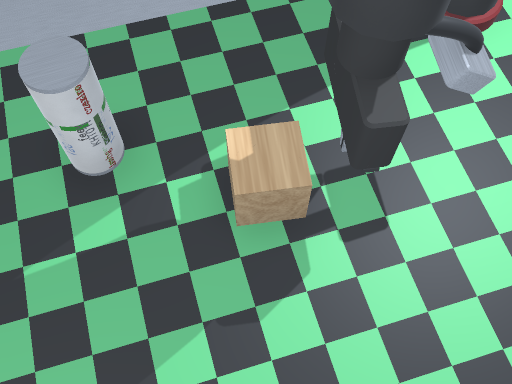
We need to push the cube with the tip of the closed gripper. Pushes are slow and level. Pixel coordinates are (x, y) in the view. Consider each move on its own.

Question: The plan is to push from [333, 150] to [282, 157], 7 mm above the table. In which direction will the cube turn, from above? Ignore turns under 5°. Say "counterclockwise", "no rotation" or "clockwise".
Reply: counterclockwise

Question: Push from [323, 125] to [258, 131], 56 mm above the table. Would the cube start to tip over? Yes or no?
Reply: No

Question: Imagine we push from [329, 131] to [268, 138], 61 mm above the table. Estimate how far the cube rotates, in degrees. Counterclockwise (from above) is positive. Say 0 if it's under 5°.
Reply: 21

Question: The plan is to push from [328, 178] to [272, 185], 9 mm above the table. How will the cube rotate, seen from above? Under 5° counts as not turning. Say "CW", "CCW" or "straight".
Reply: straight

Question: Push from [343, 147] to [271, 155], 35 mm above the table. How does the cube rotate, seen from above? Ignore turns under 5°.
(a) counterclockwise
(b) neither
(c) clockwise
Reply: a

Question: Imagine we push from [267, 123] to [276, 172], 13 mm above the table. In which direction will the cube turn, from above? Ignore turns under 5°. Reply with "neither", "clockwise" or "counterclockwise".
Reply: clockwise

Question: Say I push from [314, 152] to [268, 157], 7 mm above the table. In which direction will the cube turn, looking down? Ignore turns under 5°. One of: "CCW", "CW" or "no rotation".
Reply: CCW

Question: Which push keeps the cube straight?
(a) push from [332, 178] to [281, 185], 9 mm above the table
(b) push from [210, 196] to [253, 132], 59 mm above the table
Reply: (a)

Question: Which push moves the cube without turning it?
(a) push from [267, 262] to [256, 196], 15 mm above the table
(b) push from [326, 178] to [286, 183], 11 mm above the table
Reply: (b)
